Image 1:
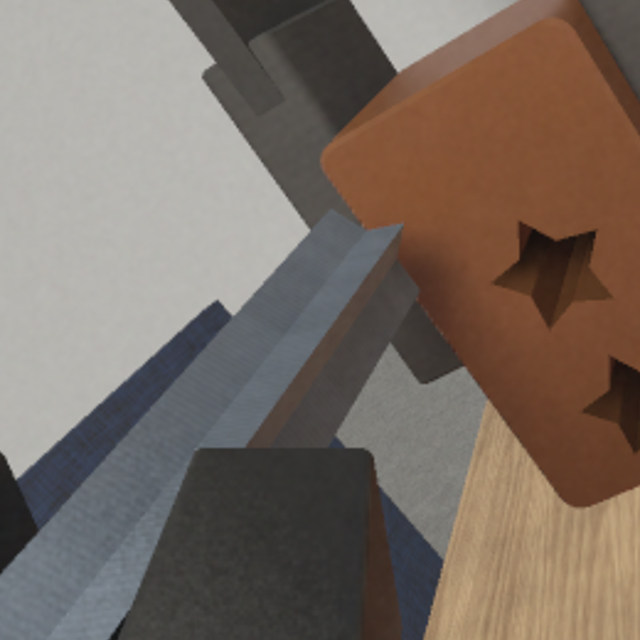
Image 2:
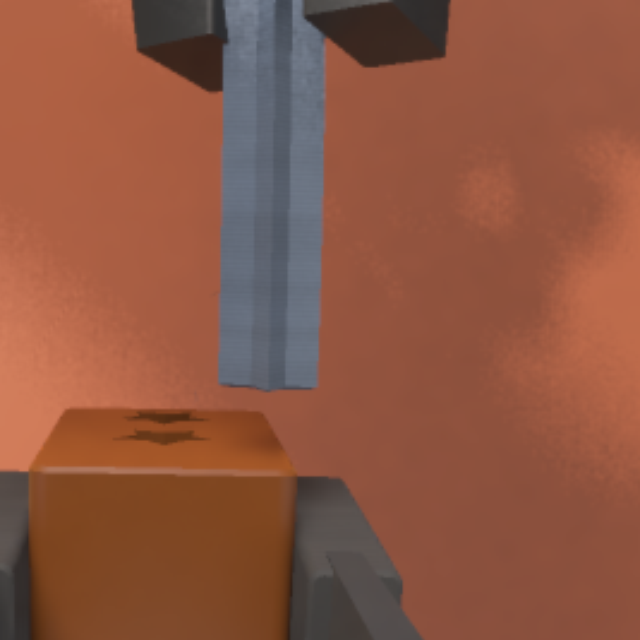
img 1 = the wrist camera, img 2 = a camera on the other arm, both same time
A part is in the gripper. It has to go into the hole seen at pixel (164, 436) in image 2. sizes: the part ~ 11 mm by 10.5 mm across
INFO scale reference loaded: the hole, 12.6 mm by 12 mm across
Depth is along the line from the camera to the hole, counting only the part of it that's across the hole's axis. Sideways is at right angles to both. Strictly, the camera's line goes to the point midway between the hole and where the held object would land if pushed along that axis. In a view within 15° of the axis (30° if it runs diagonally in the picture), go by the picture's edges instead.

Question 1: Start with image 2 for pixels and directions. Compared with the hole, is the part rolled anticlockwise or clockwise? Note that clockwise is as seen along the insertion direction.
Clockwise
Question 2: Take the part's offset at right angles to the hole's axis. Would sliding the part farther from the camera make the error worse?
No
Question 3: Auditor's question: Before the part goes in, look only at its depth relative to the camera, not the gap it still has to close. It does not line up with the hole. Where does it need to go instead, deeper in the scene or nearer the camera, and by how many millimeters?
Deeper in the scene, 11.9 mm
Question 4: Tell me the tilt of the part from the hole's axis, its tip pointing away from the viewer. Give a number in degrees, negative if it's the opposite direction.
+1
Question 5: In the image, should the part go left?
Yes
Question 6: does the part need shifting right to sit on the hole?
no
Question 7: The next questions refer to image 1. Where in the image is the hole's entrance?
[553, 273]
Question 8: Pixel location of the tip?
[365, 260]
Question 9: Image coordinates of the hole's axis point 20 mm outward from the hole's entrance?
[517, 386]
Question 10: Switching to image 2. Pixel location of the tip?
[267, 386]
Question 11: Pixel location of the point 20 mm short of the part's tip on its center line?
[271, 207]
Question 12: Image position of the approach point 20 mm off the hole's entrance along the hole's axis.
[166, 274]
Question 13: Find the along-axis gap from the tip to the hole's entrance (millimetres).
8.0
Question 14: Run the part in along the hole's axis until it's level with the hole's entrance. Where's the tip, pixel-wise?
[265, 455]
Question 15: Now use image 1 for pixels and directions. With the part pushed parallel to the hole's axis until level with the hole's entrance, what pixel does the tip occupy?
[390, 223]
